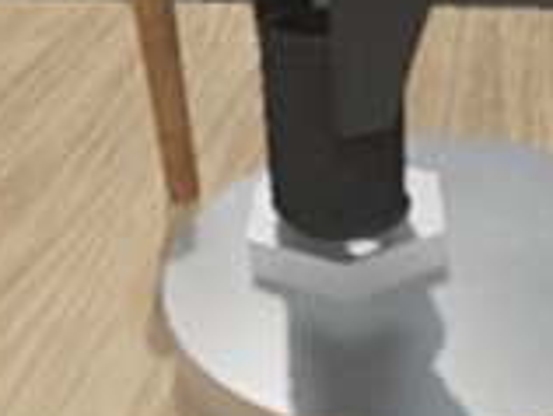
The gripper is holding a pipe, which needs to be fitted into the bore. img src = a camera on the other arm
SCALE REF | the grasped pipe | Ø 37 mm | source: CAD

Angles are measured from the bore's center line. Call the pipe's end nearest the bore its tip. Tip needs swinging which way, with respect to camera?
Away from the camera.
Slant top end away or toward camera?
toward
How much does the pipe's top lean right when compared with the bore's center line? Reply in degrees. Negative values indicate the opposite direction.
1
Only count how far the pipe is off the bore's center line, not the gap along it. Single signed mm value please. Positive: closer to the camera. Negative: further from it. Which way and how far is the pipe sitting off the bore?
6
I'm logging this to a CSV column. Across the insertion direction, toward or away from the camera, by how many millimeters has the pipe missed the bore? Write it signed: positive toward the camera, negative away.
6
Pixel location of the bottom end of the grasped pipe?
x=338, y=200
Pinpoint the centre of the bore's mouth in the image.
x=346, y=204
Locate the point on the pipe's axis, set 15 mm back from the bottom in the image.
x=336, y=148
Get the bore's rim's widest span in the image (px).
134 px
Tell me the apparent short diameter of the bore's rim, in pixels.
69 px
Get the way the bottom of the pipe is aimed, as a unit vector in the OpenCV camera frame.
[0.00, 0.91, 0.40]
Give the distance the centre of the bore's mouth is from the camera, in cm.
28.4 cm
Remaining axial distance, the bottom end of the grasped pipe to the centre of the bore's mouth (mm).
5 mm
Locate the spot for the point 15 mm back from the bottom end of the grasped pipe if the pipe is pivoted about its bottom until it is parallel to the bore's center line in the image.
x=335, y=151
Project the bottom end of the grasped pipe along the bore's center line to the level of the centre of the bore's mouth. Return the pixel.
x=339, y=216
